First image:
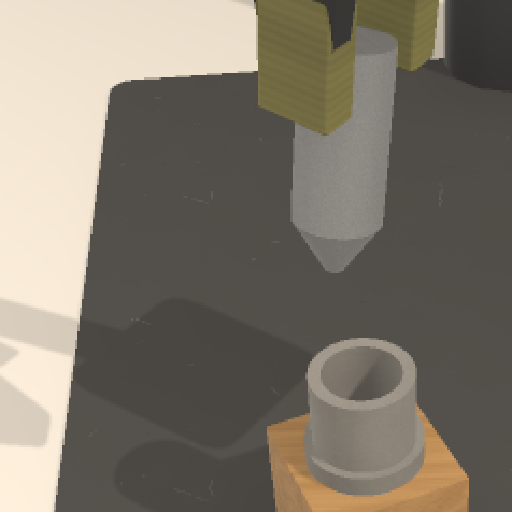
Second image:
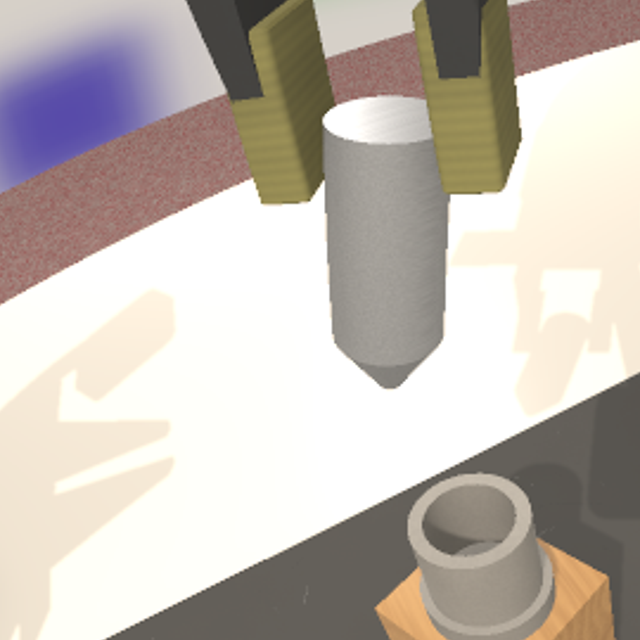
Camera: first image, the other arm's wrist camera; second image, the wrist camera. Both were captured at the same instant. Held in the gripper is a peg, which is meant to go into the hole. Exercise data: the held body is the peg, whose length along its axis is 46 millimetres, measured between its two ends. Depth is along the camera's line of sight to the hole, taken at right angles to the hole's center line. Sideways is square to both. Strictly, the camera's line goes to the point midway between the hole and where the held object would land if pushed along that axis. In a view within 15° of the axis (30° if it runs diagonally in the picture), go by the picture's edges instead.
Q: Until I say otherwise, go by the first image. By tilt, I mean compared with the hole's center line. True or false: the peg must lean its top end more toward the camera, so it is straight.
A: True
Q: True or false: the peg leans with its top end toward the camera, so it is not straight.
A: False
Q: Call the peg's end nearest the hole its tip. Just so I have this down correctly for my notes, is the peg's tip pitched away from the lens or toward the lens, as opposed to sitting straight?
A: Toward
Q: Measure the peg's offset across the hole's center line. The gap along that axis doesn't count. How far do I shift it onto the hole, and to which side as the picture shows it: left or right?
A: 4.7 mm to the right
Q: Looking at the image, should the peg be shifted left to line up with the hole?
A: No
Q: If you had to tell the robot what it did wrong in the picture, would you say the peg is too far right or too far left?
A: I'd say it's too far left.
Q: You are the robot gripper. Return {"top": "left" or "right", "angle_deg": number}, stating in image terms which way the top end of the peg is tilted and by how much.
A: {"top": "right", "angle_deg": 6}
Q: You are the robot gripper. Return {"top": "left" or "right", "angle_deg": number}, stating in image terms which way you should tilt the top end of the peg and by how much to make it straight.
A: {"top": "left", "angle_deg": 6}
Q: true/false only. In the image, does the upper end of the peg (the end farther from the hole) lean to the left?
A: false
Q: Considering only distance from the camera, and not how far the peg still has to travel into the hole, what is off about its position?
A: It is too close to the camera
